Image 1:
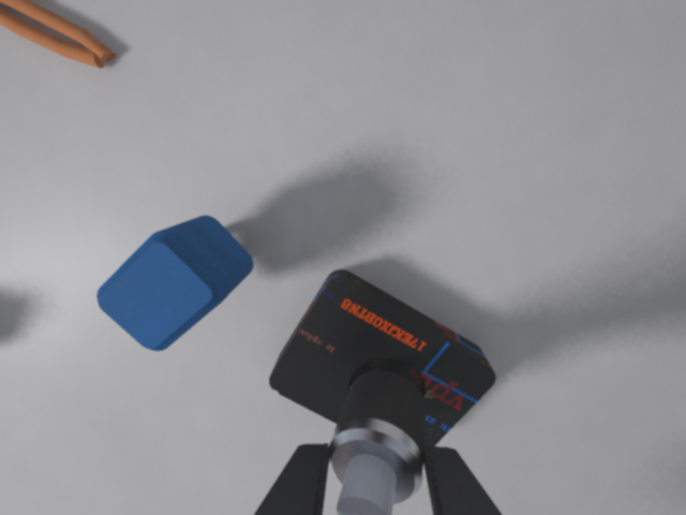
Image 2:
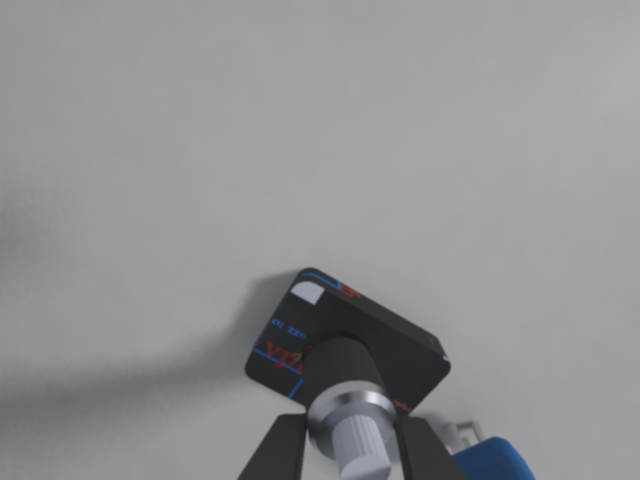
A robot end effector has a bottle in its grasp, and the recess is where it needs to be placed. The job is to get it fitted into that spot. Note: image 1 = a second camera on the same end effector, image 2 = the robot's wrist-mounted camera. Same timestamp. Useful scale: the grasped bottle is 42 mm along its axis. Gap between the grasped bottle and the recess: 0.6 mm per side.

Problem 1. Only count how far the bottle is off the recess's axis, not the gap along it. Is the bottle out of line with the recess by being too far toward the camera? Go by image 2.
Yes

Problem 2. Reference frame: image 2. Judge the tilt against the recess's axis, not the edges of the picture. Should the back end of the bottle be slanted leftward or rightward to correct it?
It should be slanted leftward.
